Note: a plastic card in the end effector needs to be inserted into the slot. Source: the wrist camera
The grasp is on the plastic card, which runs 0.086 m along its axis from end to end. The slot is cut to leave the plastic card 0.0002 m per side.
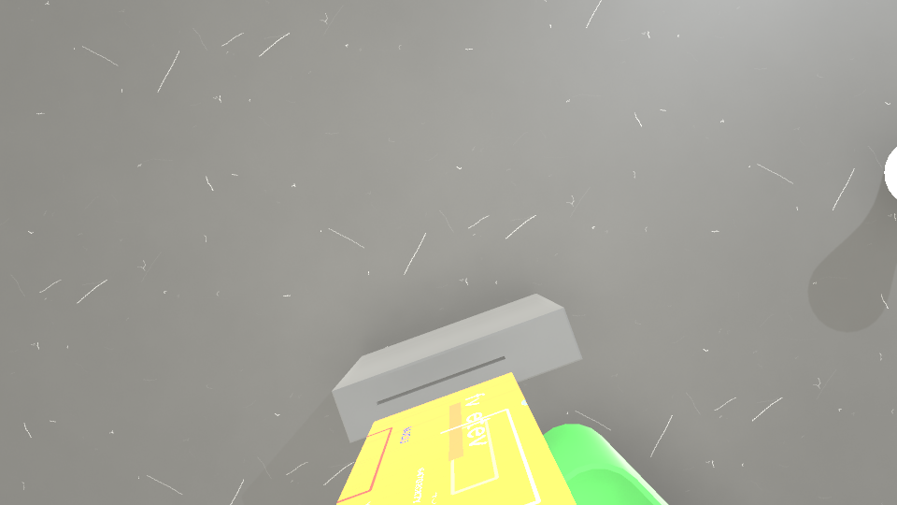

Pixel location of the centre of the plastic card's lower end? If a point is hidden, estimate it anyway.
(443,397)
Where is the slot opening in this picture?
(440,380)
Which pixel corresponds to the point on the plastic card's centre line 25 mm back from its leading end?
(441,431)
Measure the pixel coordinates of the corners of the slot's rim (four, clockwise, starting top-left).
(378,401), (502,356), (503,359), (379,404)
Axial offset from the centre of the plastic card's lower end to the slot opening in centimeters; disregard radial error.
1.04 cm
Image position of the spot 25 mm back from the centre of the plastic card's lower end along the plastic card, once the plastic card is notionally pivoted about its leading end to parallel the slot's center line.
(441,431)
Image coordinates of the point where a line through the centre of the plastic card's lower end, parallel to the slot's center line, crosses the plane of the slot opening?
(443,387)
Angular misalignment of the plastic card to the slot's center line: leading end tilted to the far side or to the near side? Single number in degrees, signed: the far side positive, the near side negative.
0
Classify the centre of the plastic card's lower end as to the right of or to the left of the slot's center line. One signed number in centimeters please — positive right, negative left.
0.14
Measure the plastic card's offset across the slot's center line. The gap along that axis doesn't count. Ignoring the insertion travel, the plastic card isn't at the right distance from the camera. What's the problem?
It's too far from the camera.
